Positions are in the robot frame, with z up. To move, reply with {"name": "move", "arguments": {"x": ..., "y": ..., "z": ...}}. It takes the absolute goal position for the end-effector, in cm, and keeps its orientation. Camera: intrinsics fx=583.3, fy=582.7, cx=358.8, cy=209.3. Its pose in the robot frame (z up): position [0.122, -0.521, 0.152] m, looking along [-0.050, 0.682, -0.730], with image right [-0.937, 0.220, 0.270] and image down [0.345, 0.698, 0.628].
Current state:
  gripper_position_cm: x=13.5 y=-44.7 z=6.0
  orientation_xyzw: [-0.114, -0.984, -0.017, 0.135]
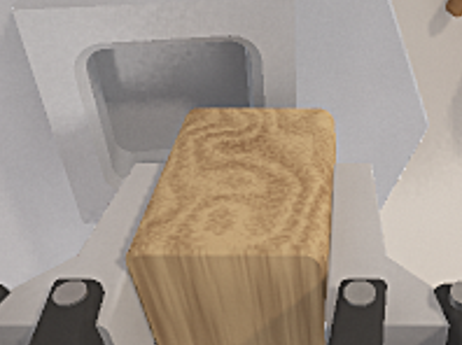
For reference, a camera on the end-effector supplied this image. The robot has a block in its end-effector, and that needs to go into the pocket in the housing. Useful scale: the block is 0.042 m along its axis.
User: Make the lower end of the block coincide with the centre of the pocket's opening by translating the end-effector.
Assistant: {"name": "move", "arguments": {"x": 14.8, "y": -46.1, "z": 5.3}}

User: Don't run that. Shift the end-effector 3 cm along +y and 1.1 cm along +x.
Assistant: {"name": "move", "arguments": {"x": 14.6, "y": -41.7, "z": 6.0}}
